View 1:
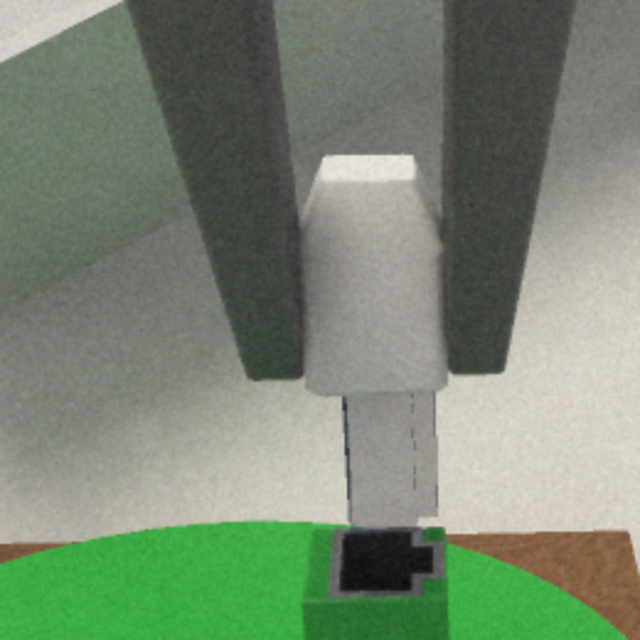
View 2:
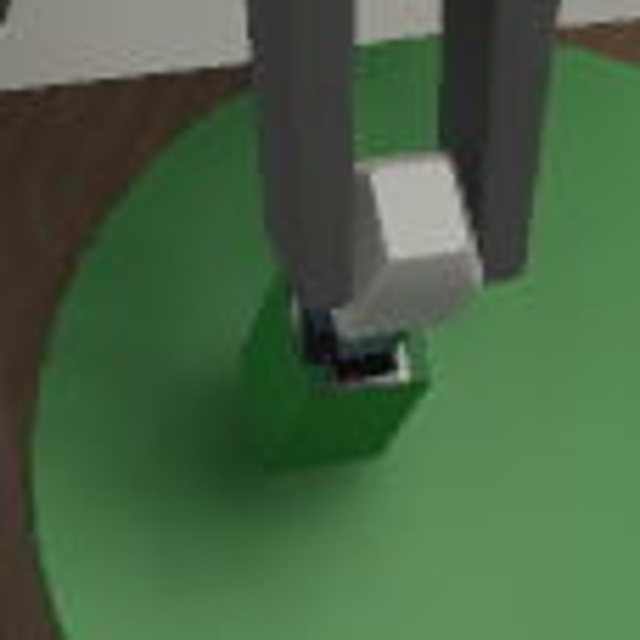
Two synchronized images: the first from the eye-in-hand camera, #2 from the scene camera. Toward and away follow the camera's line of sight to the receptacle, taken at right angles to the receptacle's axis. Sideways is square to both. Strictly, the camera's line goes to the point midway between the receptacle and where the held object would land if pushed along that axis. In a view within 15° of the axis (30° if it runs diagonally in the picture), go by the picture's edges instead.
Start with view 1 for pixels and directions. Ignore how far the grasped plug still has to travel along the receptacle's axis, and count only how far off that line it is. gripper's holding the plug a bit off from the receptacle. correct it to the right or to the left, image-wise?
to the left
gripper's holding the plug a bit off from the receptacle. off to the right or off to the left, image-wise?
to the right
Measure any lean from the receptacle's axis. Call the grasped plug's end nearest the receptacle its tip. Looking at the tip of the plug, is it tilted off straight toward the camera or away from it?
Toward
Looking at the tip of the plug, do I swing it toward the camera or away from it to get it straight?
Away
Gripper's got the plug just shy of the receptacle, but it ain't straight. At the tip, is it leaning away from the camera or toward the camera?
Toward
